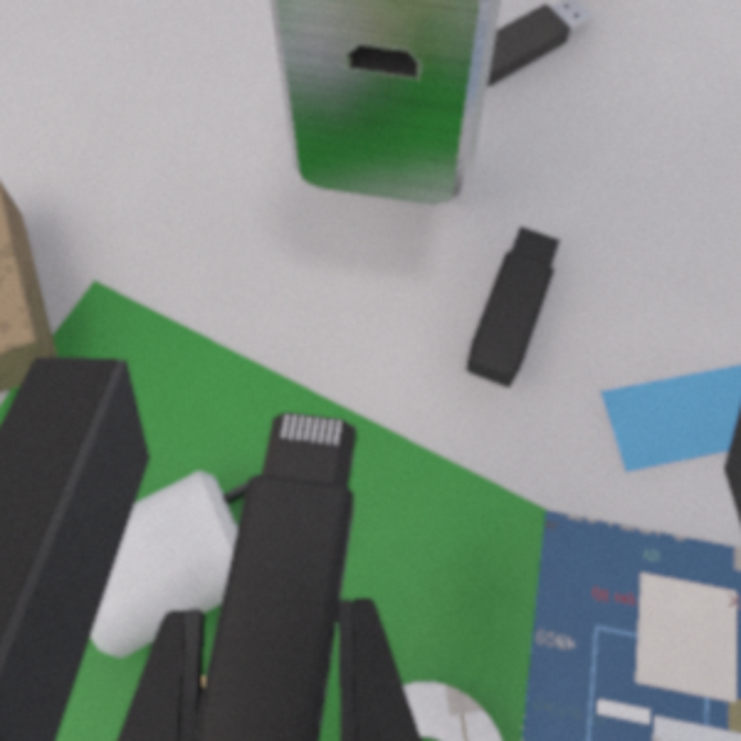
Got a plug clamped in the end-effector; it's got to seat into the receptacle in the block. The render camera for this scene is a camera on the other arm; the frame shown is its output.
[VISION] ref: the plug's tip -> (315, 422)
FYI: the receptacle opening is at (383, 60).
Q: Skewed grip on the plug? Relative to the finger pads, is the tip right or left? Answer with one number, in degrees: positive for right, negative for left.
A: 10
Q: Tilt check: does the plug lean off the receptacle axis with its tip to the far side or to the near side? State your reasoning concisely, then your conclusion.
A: If it were straight, the plug would be seen about 74° from end-on
It's seen about 72° from end-on
Its rear end leans 74 - 72 = 2° to the near side, so its tip points to the far side
Answer: far side
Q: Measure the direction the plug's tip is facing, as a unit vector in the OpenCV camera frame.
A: [0.11, -0.82, 0.56]
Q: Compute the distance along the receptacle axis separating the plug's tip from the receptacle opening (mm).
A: 73.7
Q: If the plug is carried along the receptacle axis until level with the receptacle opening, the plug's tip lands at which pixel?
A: (390, 56)
